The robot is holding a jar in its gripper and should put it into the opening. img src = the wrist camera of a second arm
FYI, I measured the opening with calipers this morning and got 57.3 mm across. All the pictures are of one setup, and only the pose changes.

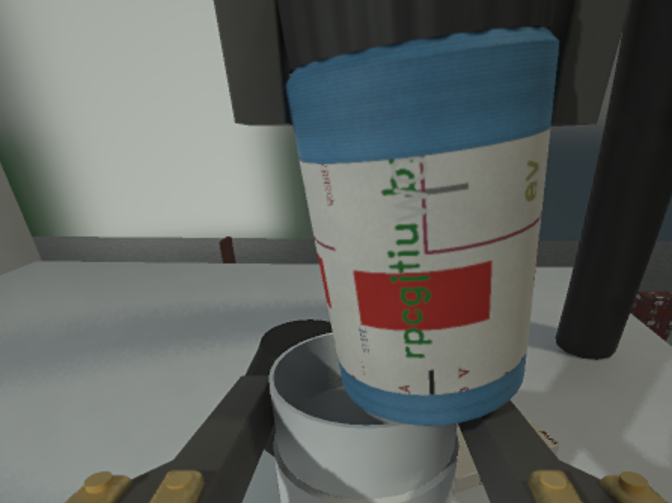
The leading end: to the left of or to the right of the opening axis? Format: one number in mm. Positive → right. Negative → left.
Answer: +19.4
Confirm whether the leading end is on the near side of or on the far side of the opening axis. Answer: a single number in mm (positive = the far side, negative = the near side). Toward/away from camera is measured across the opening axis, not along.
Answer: -5.7
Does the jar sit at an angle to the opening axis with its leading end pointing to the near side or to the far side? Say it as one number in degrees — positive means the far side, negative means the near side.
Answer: +4.5
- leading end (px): (429, 370)
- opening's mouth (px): (366, 368)
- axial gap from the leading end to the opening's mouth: 3.5 mm

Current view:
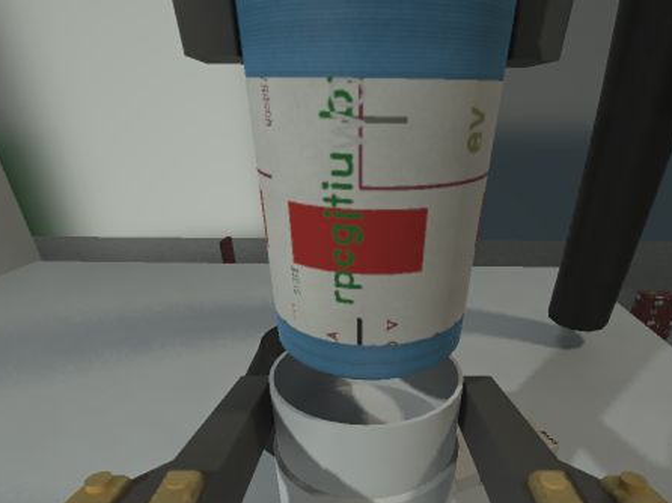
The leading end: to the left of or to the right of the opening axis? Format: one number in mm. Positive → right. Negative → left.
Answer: +1.0
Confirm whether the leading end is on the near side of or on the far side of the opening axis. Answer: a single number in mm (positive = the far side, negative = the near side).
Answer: -2.8
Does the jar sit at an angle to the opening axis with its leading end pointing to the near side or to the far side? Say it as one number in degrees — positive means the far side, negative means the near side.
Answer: +5.7
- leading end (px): (369, 330)
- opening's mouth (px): (366, 368)
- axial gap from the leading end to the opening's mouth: 14.4 mm

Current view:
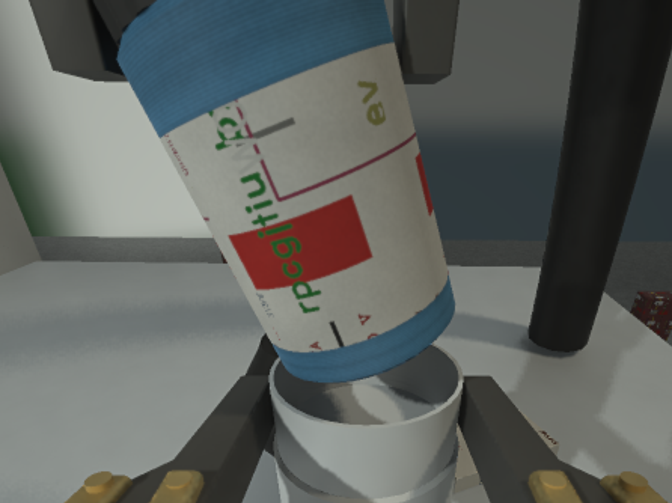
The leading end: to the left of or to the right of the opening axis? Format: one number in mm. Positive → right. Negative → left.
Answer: +0.4
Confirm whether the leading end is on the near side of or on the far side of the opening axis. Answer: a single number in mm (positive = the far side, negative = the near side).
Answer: -3.3
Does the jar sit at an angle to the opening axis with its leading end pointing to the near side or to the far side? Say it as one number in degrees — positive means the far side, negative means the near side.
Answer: +5.1
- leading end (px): (367, 329)
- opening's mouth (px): (366, 368)
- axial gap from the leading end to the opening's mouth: 15.0 mm

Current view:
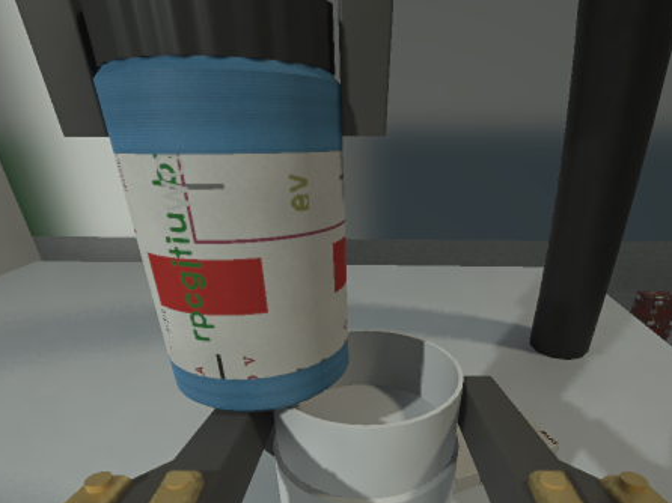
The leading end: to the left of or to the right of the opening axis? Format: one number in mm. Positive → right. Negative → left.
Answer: -30.9
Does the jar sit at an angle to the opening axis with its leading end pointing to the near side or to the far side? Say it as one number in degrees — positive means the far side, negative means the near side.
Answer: 0.0
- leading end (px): (266, 367)
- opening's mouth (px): (366, 368)
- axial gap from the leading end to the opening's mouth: 0.9 mm

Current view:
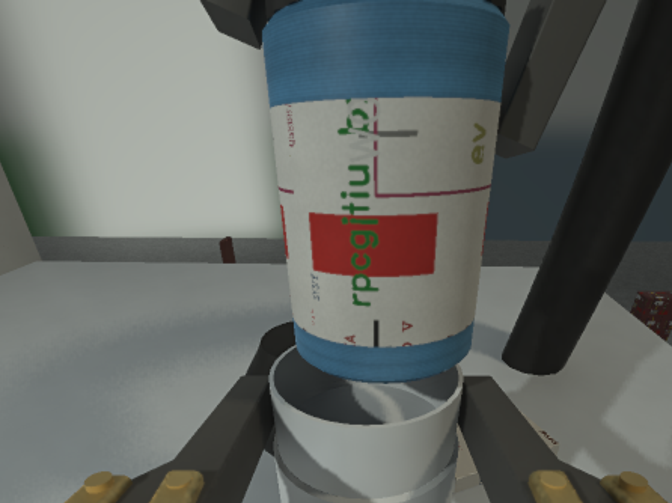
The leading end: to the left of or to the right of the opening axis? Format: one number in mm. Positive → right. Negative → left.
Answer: +5.1
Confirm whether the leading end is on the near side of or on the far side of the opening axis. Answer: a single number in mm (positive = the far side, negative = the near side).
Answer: -0.4
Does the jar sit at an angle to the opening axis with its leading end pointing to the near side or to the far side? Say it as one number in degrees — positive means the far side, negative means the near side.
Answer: -0.3
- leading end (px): (382, 342)
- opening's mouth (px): (366, 368)
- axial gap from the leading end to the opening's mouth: 9.5 mm

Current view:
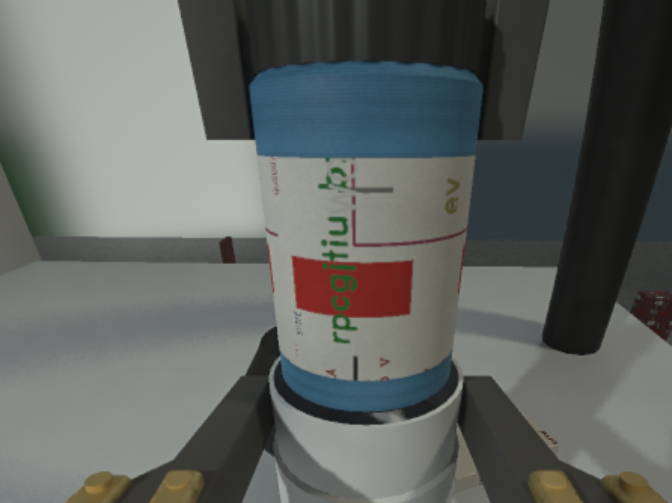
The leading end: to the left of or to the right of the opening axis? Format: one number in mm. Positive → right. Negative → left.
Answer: 0.0
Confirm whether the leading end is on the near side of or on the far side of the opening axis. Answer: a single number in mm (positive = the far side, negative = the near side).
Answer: 0.0
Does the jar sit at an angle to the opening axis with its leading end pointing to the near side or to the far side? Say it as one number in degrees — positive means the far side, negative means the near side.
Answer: 0.0
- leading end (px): (366, 368)
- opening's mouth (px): (366, 368)
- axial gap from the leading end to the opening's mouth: 0.2 mm

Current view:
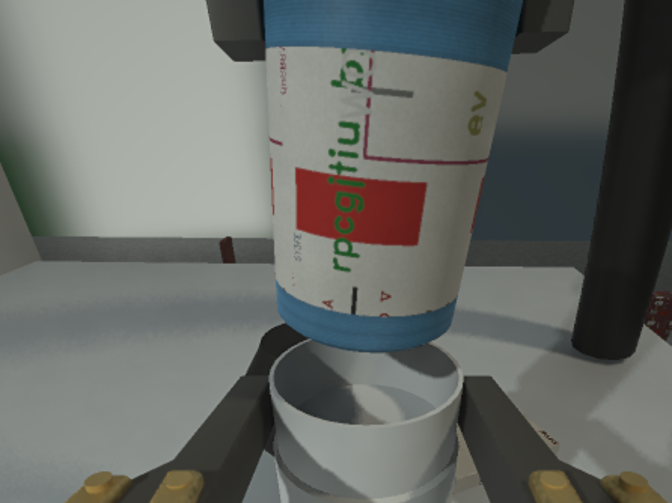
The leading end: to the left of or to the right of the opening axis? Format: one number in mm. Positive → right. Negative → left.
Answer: -0.3
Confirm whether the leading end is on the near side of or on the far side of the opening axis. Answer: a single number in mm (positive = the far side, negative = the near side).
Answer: +3.3
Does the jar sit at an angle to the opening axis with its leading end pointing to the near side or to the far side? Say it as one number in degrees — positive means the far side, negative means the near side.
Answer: +4.2
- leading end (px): (365, 310)
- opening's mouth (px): (366, 368)
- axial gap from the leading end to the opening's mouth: 18.1 mm

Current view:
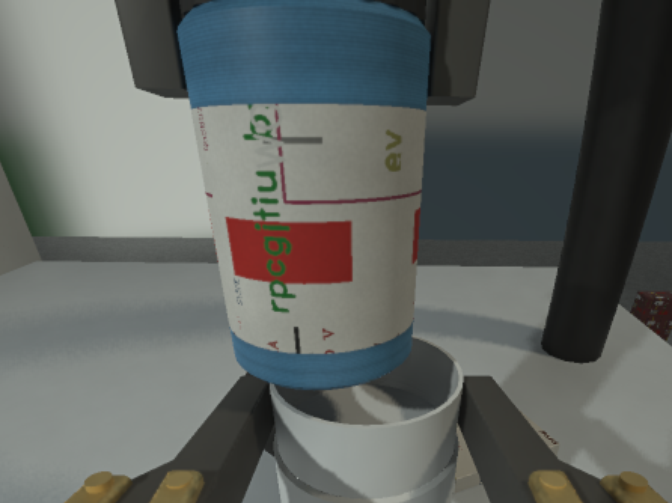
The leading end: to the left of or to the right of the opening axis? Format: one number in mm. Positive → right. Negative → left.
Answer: -12.4
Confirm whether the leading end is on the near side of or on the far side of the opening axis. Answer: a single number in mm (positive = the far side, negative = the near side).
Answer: -1.3
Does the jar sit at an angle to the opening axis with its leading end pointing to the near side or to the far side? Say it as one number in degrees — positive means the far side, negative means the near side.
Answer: 0.0
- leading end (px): (325, 347)
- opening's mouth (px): (366, 368)
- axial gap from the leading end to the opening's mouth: 8.6 mm
